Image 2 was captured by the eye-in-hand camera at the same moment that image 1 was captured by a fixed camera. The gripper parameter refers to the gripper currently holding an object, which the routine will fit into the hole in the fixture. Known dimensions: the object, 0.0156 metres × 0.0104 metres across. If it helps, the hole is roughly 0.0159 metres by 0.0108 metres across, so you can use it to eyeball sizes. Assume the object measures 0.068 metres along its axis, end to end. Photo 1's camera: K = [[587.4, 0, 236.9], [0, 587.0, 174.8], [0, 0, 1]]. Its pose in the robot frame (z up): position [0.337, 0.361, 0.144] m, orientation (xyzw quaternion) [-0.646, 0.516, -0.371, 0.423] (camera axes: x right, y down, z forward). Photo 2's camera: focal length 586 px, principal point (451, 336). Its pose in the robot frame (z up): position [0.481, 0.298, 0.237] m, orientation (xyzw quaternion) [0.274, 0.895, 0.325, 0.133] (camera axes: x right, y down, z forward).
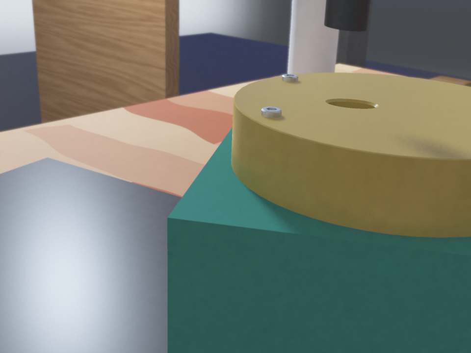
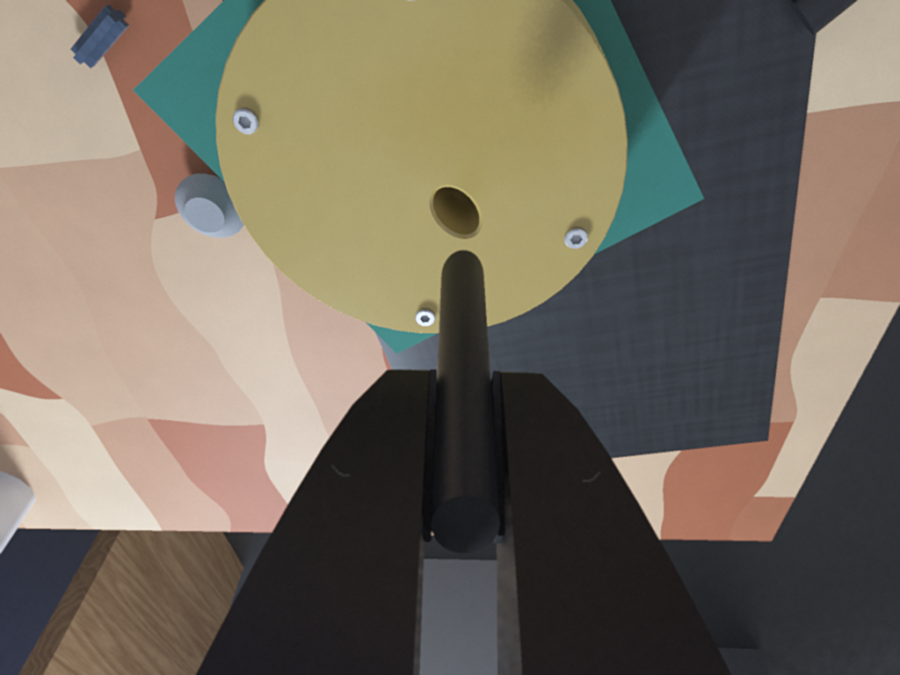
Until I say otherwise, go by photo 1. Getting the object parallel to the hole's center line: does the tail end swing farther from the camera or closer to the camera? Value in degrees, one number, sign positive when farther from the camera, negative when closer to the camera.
3

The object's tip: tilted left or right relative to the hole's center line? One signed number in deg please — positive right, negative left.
0

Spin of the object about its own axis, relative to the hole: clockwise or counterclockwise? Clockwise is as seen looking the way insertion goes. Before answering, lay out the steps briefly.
Across its tip, its midline runs from (326, 23) to (365, 31)
Matched to the hole, that would run from (321, 25) to (370, 28)
So it's rolled about 37° clockwise
Answer: clockwise

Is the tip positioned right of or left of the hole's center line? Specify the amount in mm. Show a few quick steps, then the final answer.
Tip at (345, 27), hole at (351, 103)
Gap along the axis ≈ 24.6 mm
Pushed straight in, it lands at (337, 102)
Its miss has a component of 14.5 px left
Scale that way ≈ 3.04 px/mm
Offset = 14.5 / 3.04 = 4.8 mm
Answer: left, 4.8 mm

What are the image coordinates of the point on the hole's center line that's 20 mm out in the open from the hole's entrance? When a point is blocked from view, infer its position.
(359, 42)

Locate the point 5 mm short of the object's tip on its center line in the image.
(347, 11)

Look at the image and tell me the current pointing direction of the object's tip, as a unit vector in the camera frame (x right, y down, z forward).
[-0.02, 0.91, 0.42]

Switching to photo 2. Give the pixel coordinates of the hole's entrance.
(456, 212)

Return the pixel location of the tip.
(462, 277)

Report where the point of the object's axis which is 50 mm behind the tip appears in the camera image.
(464, 435)

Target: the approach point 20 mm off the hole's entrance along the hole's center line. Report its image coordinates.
(451, 253)

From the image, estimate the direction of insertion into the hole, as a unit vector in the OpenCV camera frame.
[0.06, -0.65, 0.75]

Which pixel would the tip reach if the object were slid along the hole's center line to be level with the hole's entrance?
(466, 225)
